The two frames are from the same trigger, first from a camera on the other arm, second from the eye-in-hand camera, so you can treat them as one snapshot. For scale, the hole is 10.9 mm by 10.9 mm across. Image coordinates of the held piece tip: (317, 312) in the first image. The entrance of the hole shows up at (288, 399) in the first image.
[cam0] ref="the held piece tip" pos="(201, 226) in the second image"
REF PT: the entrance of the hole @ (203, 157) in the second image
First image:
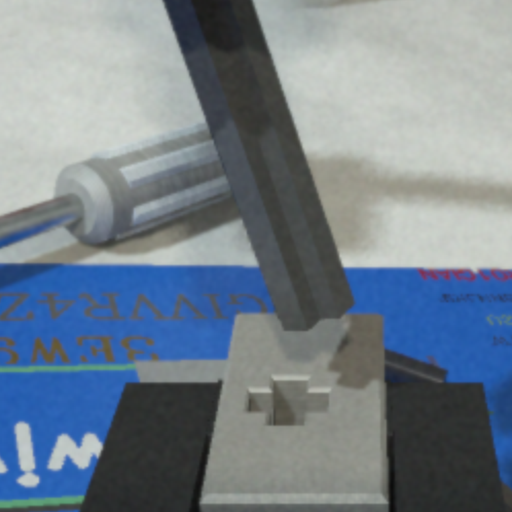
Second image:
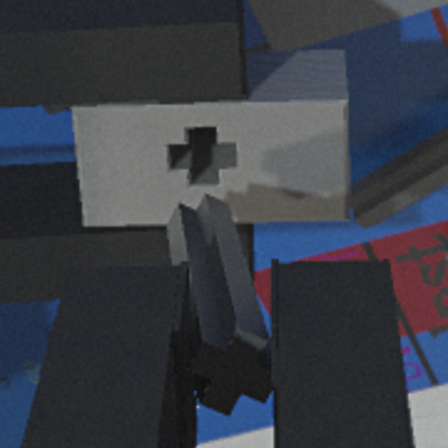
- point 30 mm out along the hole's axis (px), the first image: (281, 200)
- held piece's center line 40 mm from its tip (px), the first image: (214, 21)
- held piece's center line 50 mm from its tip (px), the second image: (227, 344)
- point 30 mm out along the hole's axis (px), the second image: (193, 267)
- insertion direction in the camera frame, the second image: [-0.02, -0.44, 0.90]
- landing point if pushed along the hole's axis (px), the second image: (205, 179)
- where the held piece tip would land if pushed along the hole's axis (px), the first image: (318, 399)

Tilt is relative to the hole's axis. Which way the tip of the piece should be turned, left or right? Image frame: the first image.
It should be turned to the left.

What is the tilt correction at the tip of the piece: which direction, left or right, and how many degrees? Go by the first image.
Left, 17°

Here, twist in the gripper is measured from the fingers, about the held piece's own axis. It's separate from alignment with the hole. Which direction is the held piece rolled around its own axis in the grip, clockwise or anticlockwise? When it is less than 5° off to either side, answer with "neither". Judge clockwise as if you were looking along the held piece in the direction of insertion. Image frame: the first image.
clockwise

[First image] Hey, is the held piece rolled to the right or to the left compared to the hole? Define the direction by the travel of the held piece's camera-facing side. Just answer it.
left

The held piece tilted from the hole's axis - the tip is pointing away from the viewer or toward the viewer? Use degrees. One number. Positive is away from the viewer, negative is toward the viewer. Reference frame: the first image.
-8
